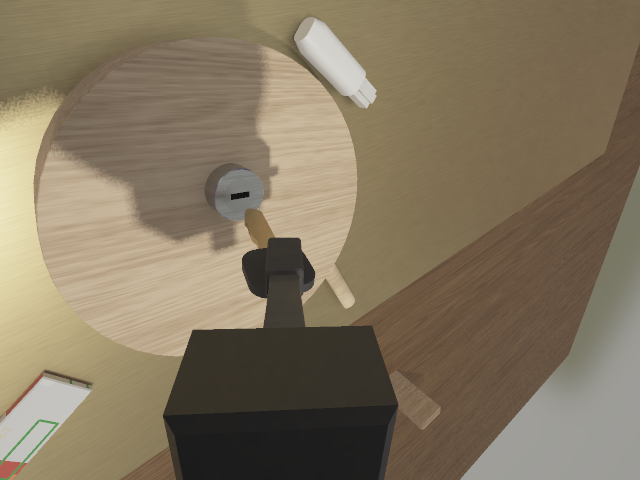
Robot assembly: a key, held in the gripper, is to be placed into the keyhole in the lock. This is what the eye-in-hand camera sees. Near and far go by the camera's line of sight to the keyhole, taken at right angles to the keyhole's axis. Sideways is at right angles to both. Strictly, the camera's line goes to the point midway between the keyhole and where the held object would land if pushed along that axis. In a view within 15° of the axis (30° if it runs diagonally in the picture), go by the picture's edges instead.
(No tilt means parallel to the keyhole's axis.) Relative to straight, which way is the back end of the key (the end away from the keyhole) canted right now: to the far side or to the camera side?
Camera side
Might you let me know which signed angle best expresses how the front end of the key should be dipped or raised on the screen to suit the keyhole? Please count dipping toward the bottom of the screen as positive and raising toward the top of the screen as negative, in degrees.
+15.5°
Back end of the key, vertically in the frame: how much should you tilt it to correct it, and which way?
15.5°, up
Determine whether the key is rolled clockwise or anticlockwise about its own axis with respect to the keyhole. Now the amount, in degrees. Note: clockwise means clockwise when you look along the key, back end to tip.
0.1° anticlockwise
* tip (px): [249, 210]
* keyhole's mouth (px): [240, 195]
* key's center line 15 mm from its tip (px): [259, 231]
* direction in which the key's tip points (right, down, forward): [-0.38, -0.55, 0.75]
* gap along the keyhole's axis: 9.7 mm
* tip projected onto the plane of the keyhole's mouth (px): [238, 203]
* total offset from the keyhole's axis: 3.4 mm
